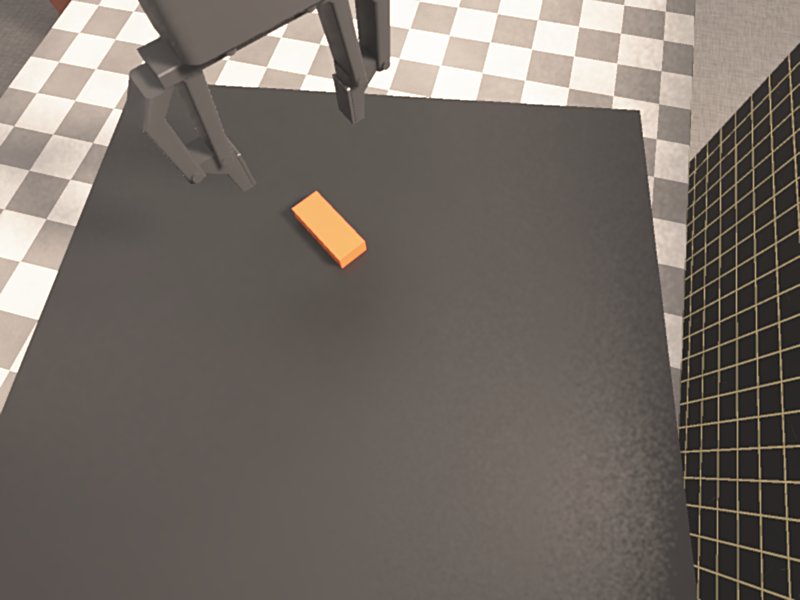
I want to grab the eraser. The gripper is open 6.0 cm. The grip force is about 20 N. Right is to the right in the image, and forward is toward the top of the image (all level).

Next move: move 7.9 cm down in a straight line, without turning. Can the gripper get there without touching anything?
Yes.
